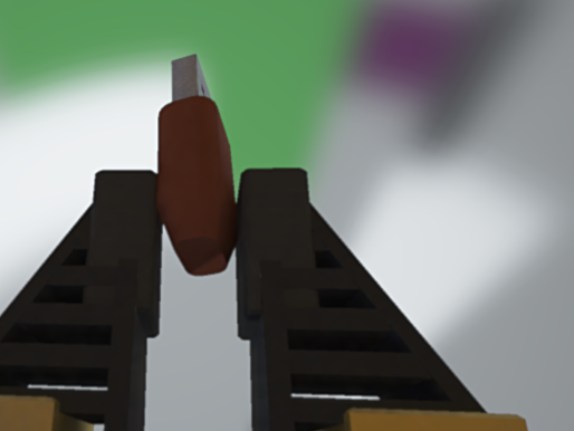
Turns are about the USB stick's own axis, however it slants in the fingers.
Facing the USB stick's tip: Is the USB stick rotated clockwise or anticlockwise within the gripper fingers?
clockwise
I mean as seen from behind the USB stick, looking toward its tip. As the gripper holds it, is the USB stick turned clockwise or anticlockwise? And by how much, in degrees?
15.5° anticlockwise
